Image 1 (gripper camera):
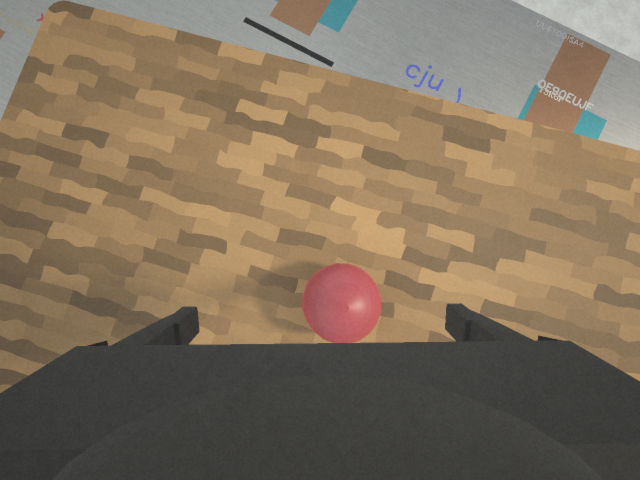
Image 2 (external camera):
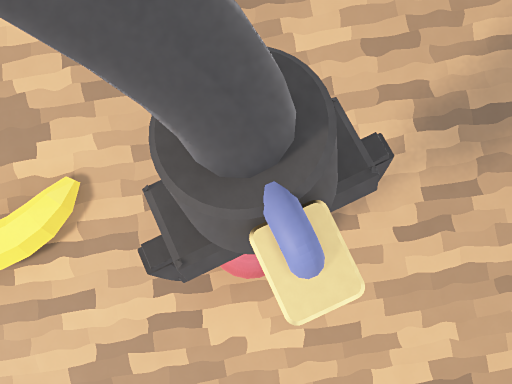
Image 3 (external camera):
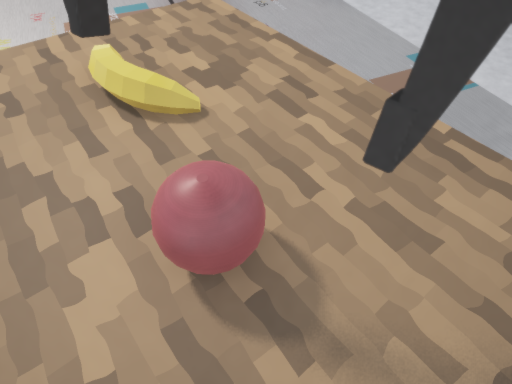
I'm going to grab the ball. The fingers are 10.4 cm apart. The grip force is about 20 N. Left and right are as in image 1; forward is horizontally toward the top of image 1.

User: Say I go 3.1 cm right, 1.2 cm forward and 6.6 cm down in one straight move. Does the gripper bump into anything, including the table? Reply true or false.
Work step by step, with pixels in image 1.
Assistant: Path of the gripper's tip: [321, 318] to [367, 281]
Height above the table: 10.9 cm to 4.3 cm
Nothing is in the way.
Answer: false
